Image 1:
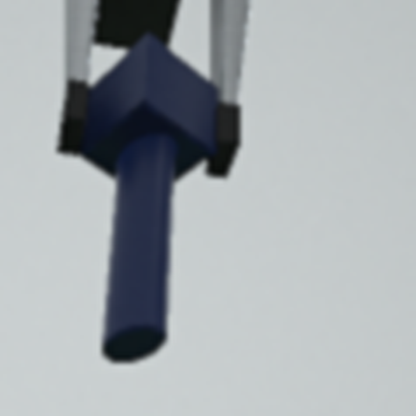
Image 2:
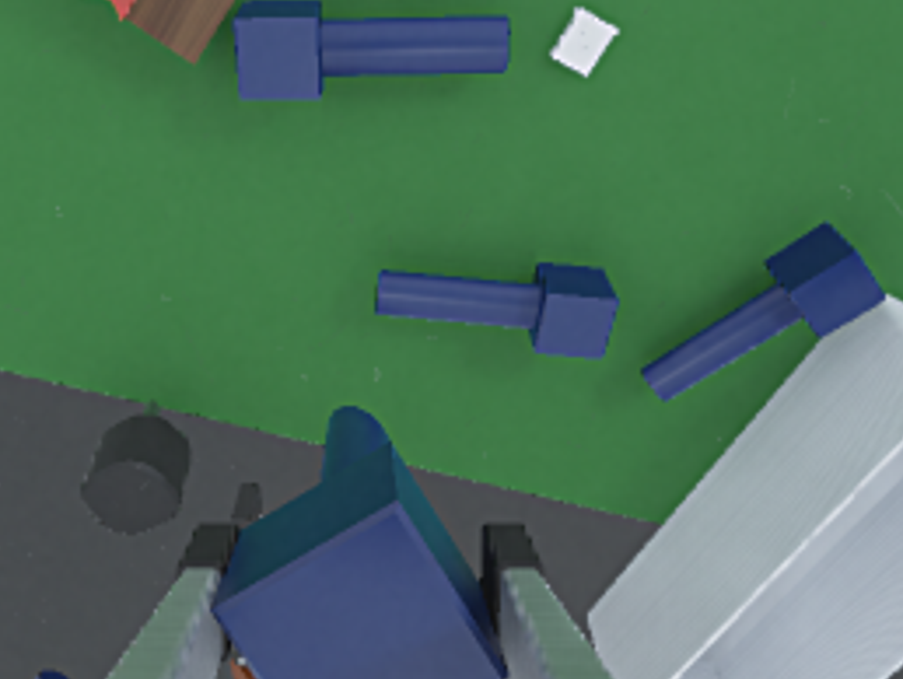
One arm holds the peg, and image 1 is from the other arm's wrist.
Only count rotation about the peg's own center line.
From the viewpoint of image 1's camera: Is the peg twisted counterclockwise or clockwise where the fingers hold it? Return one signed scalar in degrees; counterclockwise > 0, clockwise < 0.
-32
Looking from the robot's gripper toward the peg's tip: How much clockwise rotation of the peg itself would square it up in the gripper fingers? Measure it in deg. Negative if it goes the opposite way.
32
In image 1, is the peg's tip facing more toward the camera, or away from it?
toward
